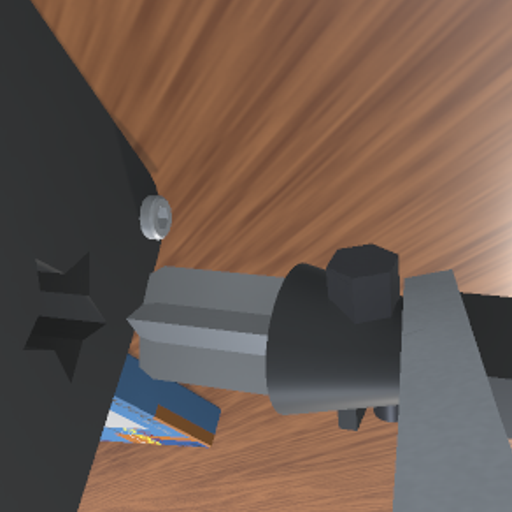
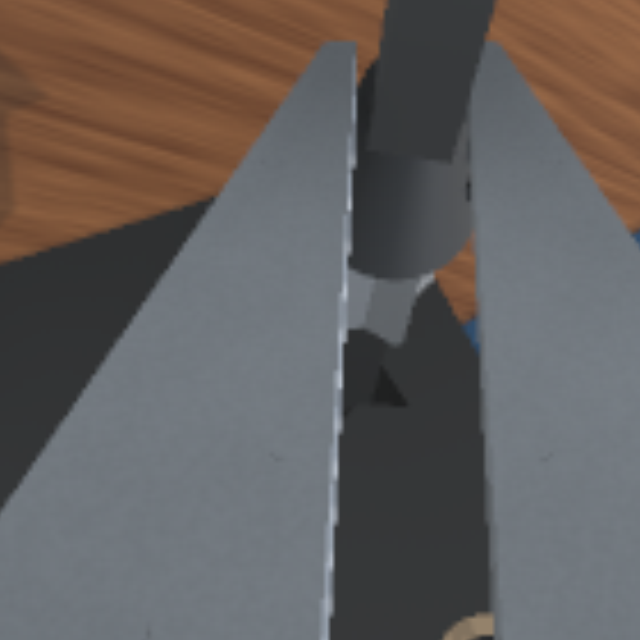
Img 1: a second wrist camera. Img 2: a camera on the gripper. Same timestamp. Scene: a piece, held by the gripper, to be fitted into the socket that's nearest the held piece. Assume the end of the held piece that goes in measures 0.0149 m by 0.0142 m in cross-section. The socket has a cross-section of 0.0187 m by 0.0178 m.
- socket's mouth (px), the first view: [67, 313]
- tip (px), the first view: [152, 321]
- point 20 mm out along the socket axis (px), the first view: [202, 327]
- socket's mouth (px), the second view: [337, 366]
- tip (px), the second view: [365, 299]
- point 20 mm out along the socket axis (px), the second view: [359, 273]
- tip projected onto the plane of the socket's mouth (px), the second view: [353, 350]
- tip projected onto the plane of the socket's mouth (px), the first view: [80, 314]

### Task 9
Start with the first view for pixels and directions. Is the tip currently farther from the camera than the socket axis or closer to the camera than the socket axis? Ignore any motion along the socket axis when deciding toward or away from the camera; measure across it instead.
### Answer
farther

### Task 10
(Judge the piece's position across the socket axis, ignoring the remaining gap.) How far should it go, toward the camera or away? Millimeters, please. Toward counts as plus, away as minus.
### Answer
+3 mm

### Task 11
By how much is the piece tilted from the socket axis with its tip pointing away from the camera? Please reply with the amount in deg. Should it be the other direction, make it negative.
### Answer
1

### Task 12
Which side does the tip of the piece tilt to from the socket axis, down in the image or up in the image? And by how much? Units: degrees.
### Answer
up, 1°

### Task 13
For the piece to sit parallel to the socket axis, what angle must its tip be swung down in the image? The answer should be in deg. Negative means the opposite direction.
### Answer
1
